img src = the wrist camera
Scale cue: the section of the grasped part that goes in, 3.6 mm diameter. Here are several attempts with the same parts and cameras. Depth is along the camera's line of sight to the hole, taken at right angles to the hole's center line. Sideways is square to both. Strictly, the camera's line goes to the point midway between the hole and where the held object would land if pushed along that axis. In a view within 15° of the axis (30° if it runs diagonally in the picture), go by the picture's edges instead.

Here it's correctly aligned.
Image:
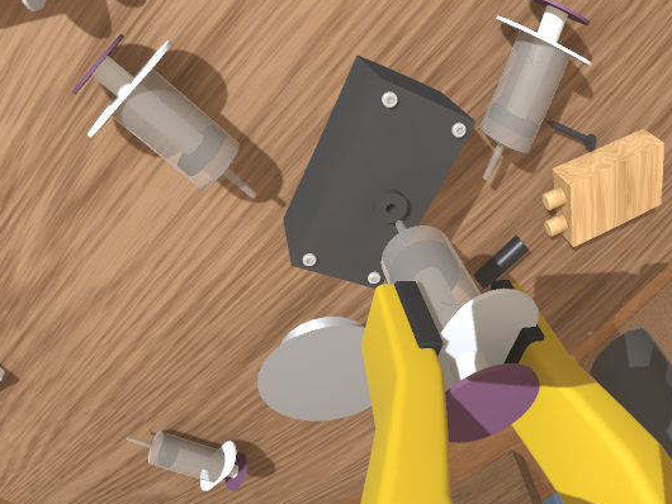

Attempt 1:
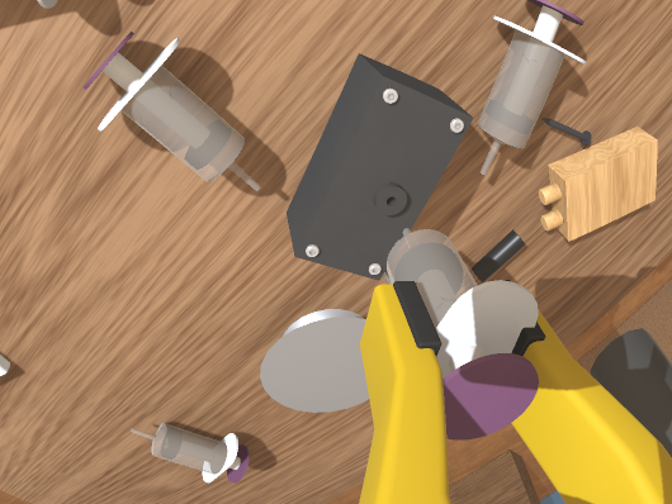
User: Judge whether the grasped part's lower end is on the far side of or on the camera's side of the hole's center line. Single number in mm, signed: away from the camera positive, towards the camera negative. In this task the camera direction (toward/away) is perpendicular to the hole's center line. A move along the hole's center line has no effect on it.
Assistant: 3
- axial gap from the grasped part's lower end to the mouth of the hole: 18 mm

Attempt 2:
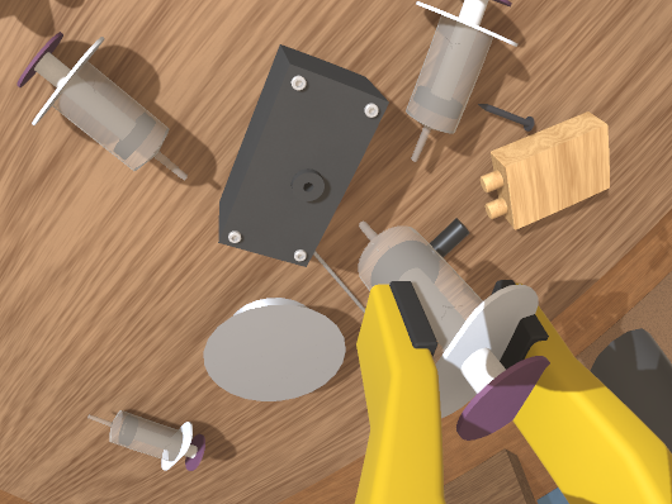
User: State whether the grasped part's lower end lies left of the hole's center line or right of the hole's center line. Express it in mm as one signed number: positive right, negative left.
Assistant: 14
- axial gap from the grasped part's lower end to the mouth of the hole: 29 mm
